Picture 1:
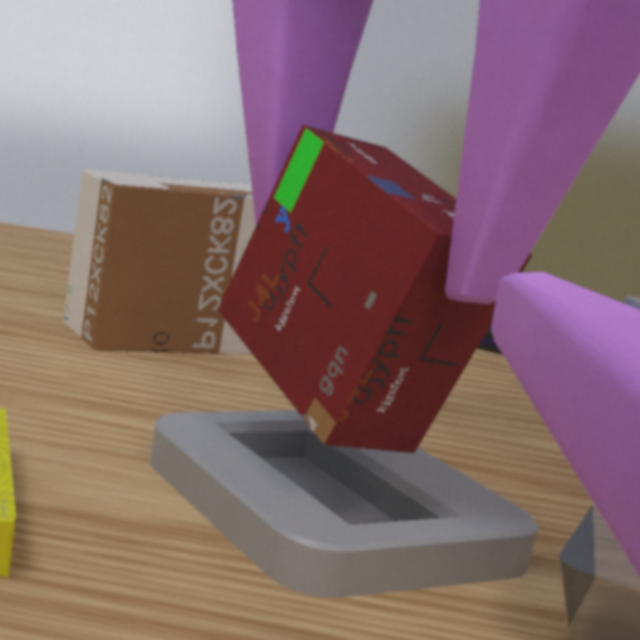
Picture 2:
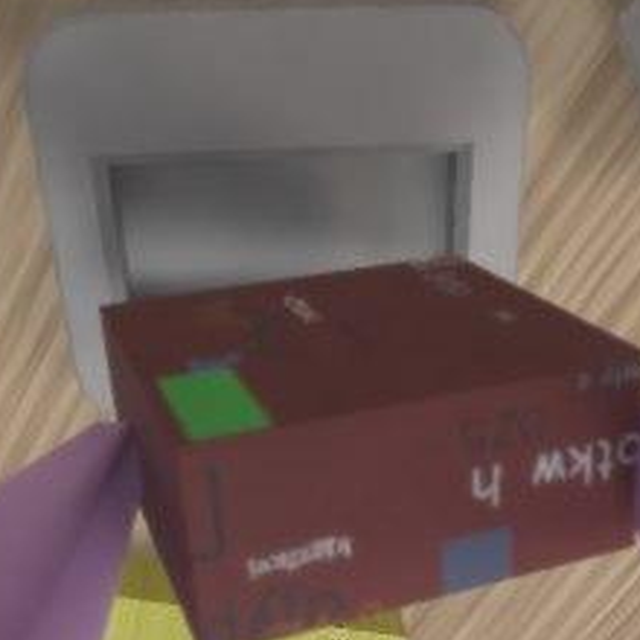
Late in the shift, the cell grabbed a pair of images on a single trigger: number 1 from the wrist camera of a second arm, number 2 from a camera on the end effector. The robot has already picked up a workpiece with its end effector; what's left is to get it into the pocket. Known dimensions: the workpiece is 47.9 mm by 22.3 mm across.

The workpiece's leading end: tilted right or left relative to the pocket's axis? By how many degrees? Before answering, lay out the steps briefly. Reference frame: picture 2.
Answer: Leading end at x=293, y=359
30 mm back along its center line: x=376, y=444
If it were straight, that would be at x=303, y=485
The difference has a component of 76.2 px right
At about 9.2 px/mm, that's 76.2 / 9.2 = 8.3 mm
Its back end leans asin(8.3 / 30) = 16° that way, so its leading end points left
Answer: Left, 16 degrees
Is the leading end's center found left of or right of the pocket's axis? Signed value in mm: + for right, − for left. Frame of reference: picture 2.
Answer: -0.9
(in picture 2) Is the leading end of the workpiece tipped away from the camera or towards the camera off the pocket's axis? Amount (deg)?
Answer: Away, 7 degrees
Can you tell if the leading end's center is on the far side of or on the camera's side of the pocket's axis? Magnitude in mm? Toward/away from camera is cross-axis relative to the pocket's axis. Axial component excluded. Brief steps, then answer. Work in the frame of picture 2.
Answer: Picture 2: leading end at x=293, y=359, pocket at x=289, y=242
Picture 1: leading end at x=308, y=377, pocket at x=328, y=465
Let g be the gap along the axis, d the offset away from picture 2's camera, and s the offset to the right in picture 2
s ≈ -0.9 mm
In picture 2 it looks 15.2 mm out along the axis: 0.36 g + 0.93 d + 0.01 s = 15.2
In picture 1 it looks 16.9 mm out along the axis: 0.94 g - 0.22 d - 0.26 s = 16.9
Solving: g = 19.8 mm, d = 8.7 mm
Answer: Far side, 8.7 mm
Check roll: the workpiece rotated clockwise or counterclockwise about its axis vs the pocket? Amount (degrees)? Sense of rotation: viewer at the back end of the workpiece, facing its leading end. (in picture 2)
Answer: 0 degrees
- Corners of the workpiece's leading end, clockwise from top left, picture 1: x=216, y=310, x=297, y=323, x=413, y=454, x=323, y=445
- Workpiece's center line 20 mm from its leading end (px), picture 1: x=351, y=296
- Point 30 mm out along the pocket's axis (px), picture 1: x=354, y=332
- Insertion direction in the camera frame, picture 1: [-0.13, 0.96, 0.24]
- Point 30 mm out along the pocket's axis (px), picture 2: x=297, y=332
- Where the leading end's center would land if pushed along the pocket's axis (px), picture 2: x=288, y=298
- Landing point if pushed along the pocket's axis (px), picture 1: x=292, y=466
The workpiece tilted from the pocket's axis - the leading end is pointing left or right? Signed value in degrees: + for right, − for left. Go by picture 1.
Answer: -15
